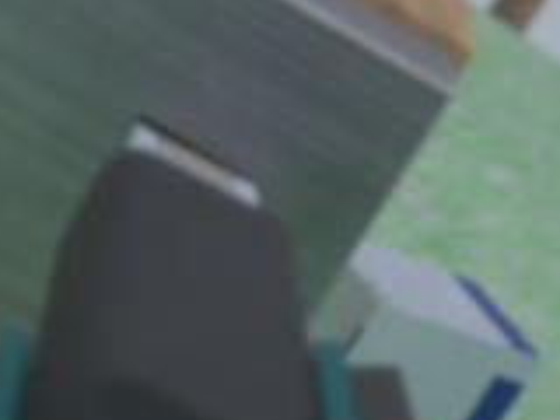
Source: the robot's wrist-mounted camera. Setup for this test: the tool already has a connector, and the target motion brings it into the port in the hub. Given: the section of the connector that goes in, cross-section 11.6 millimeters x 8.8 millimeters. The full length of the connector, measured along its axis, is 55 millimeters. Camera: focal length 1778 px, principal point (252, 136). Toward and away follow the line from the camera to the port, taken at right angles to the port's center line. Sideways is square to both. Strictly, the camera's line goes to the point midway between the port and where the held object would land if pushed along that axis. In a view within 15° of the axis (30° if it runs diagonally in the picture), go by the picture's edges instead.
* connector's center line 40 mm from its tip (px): (170, 387)
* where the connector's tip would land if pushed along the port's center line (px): (180, 182)
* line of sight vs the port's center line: 17°
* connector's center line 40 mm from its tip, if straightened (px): (92, 346)
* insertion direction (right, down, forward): [0.10, -0.23, 0.97]

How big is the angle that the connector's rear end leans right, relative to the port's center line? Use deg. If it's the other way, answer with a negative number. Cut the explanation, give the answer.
8

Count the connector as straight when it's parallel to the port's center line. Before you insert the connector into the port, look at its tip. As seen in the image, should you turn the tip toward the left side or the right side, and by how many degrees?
The right side, 8 degrees
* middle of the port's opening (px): (180, 181)
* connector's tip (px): (178, 187)
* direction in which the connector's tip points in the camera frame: [-0.03, -0.30, 0.95]
